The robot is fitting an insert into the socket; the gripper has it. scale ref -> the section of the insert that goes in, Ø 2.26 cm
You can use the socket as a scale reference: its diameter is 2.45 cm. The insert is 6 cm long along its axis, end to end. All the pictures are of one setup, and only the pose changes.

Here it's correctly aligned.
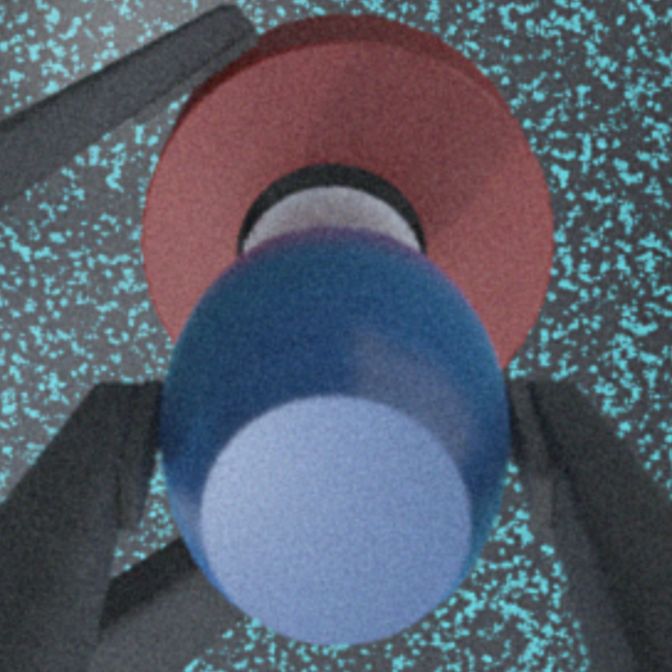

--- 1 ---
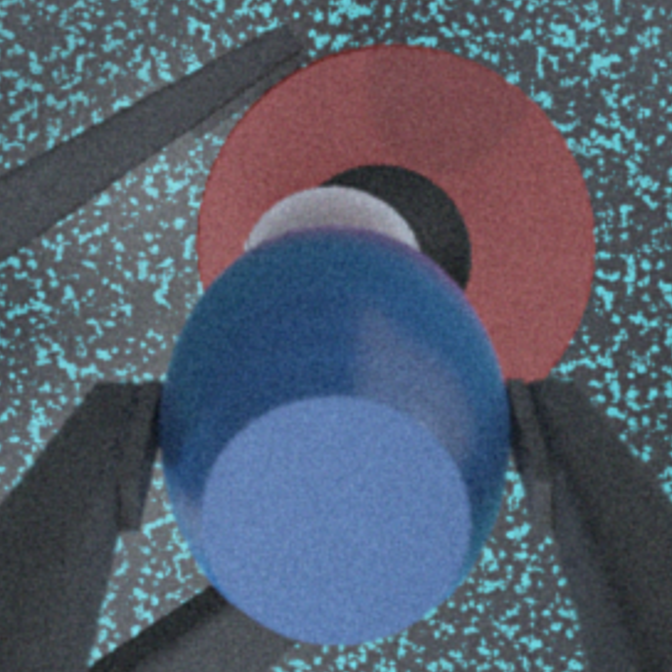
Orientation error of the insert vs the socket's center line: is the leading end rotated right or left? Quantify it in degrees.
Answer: 2 degrees left
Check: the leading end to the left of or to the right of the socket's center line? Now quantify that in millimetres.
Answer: 6 mm left
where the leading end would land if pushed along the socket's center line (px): (334, 255)

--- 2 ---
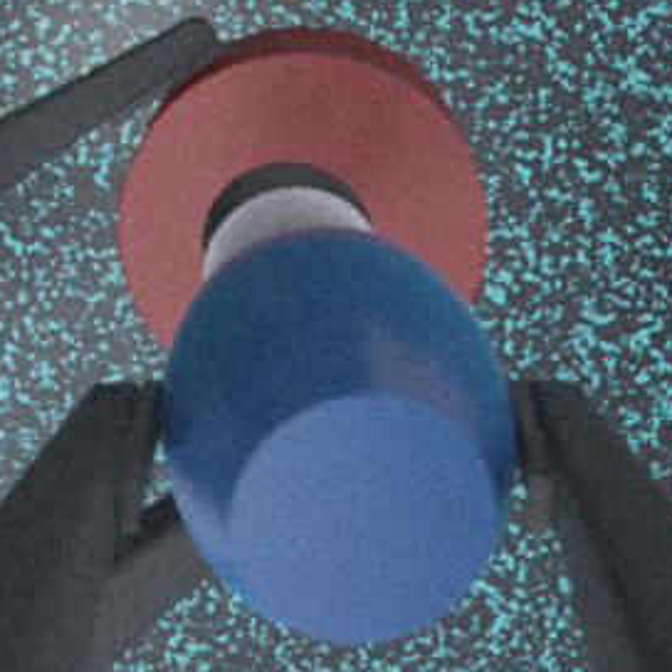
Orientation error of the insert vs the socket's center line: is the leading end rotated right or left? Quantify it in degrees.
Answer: 7 degrees left
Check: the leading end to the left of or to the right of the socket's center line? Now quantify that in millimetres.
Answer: 1 mm right
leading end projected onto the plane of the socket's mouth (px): (297, 210)

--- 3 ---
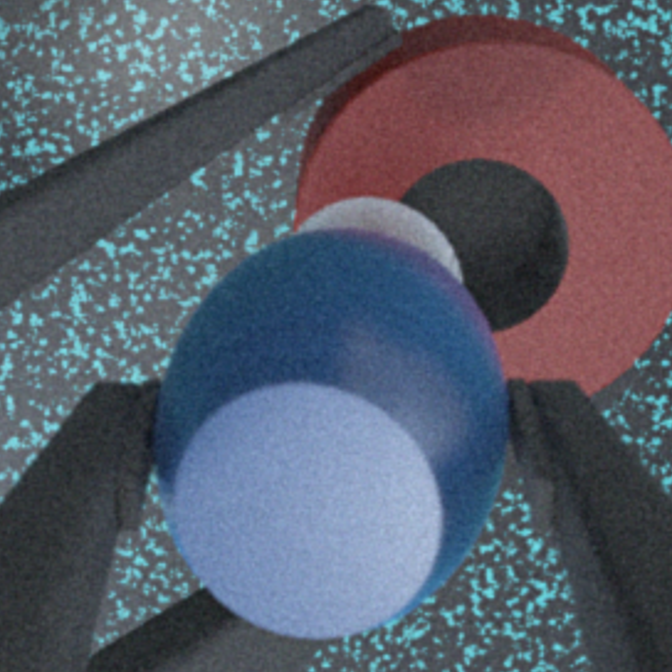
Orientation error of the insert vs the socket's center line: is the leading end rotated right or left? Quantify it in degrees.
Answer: 6 degrees right
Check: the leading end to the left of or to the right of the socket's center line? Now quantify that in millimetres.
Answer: 14 mm left
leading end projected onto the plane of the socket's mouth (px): (367, 246)

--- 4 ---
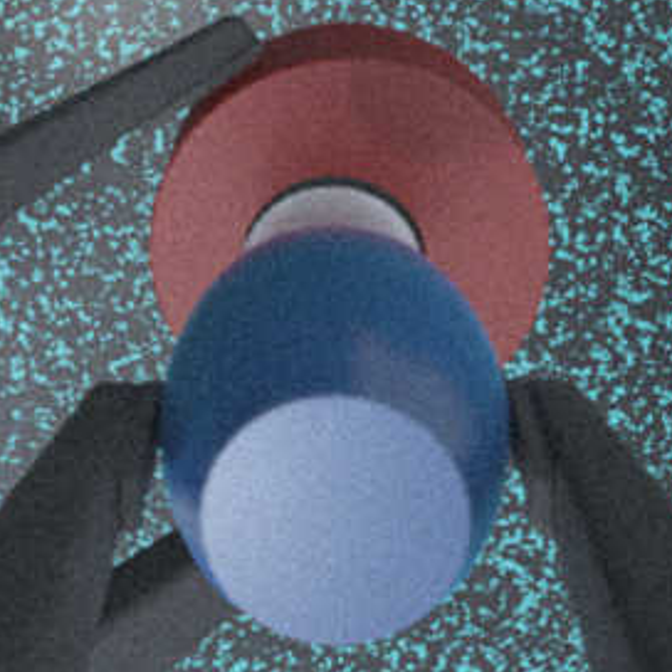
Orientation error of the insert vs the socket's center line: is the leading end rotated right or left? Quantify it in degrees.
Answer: 0 degrees
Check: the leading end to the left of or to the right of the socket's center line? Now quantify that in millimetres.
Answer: 0 mm
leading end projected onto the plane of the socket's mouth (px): (331, 239)

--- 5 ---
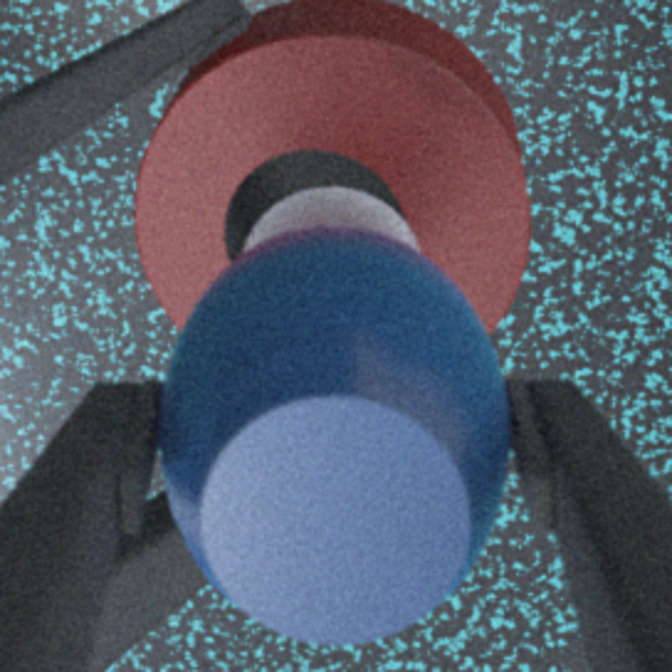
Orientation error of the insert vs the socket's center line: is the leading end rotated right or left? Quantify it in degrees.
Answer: 3 degrees left
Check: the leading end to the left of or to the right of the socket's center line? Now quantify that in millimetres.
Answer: 3 mm right
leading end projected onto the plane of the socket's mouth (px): (338, 229)

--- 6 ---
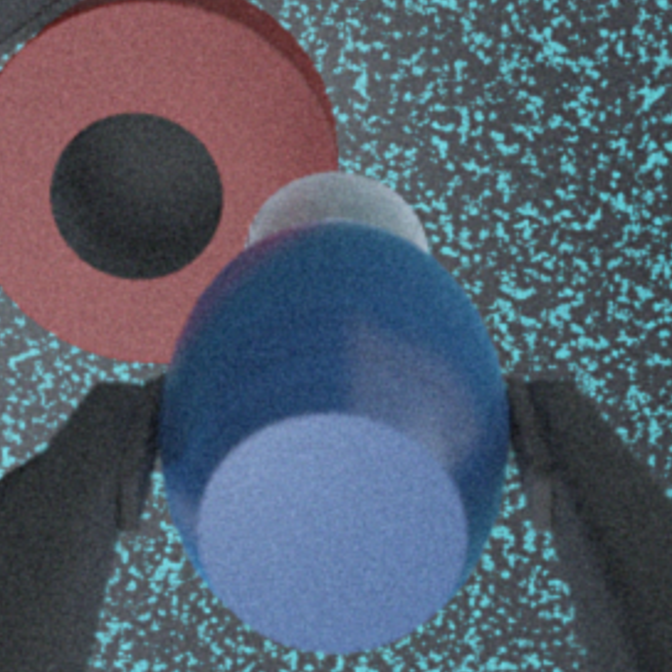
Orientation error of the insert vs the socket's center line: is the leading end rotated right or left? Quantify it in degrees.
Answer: 0 degrees
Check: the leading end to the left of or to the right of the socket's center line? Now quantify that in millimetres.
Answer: 27 mm right
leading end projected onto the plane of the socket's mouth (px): (334, 199)

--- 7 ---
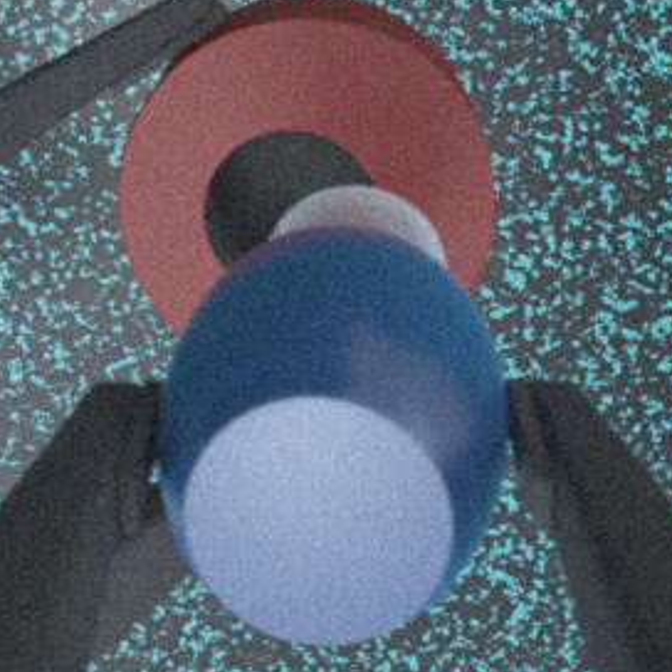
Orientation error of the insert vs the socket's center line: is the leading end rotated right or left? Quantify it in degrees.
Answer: 3 degrees right
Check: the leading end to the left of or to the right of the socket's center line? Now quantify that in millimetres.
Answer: 9 mm right
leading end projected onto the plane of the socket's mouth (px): (355, 217)
